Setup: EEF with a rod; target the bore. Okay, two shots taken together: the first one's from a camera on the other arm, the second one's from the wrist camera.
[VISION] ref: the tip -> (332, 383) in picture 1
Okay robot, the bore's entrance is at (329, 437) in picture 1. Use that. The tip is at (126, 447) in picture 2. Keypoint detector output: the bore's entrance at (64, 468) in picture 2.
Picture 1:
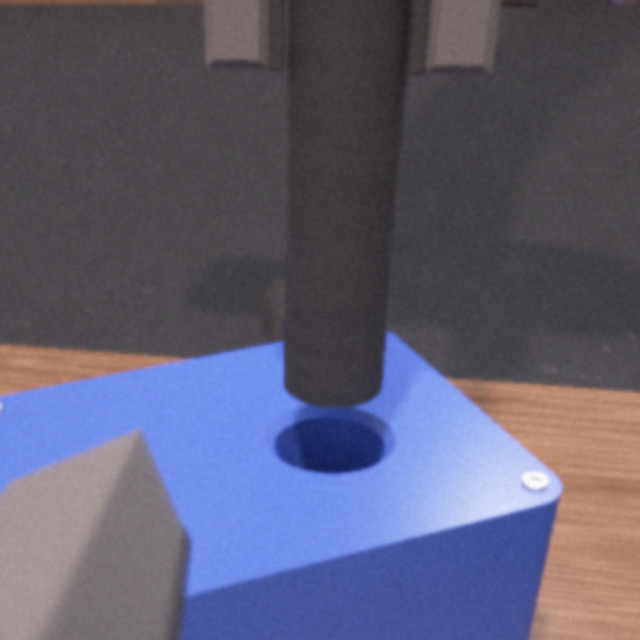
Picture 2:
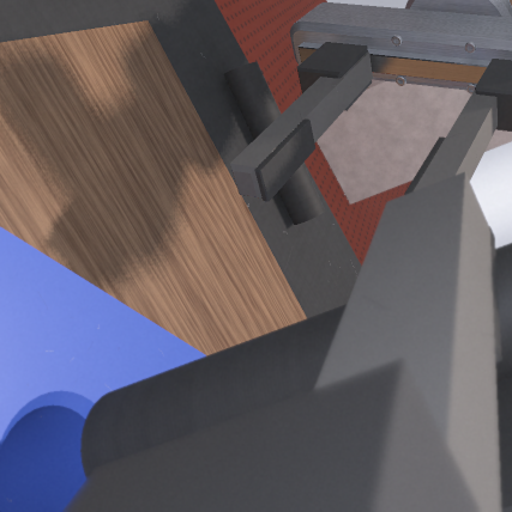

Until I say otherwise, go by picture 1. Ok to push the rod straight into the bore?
Yes. It's lined up and straight, so guide it straight in.
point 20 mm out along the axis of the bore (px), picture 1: (334, 345)
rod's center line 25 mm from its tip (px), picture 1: (339, 257)
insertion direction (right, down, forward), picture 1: [0.02, 0.79, 0.61]
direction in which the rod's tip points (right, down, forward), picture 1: [0.02, 0.79, 0.61]
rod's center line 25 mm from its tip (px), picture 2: (260, 399)
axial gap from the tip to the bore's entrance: 12 mm
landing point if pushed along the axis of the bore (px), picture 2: (63, 469)
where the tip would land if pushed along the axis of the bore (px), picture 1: (330, 437)
